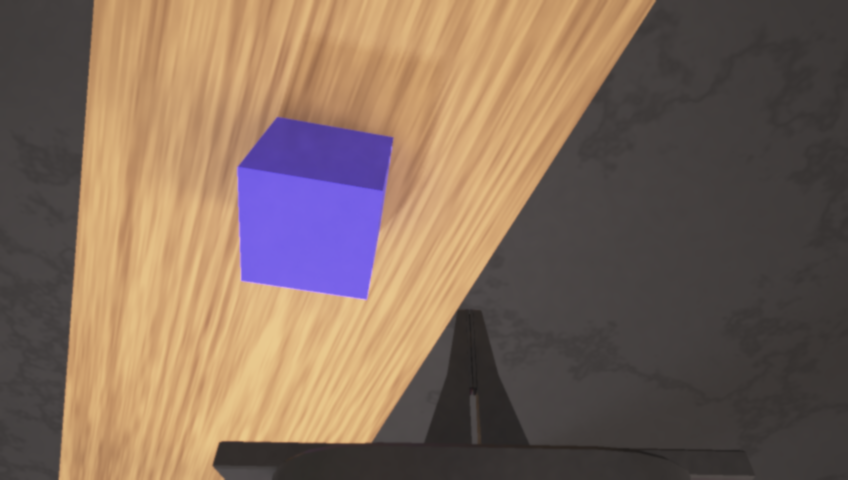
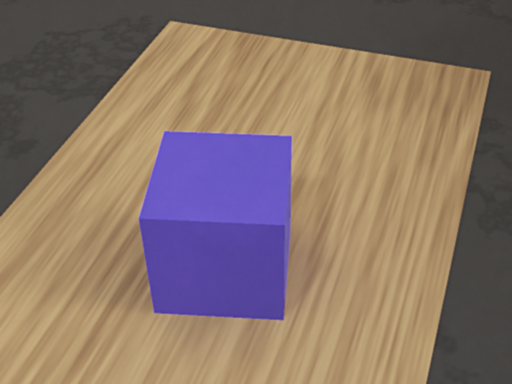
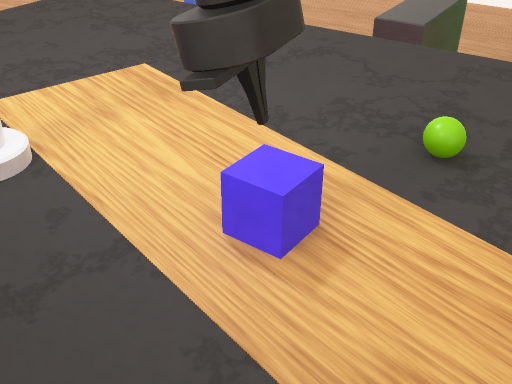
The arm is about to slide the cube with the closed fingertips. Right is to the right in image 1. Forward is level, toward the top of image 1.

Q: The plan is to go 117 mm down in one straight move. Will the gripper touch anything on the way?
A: Yes
